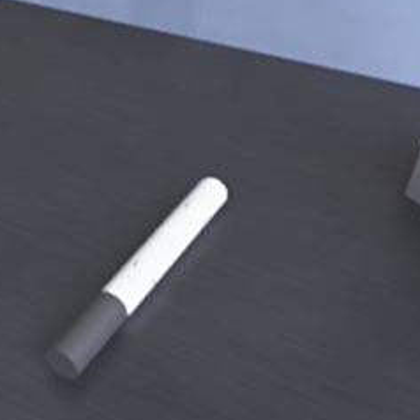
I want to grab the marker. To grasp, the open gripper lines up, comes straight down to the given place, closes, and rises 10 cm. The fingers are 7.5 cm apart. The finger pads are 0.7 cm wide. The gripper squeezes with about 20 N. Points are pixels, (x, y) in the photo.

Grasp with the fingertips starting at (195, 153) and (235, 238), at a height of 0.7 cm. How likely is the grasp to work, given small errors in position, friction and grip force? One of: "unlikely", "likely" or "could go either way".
unlikely
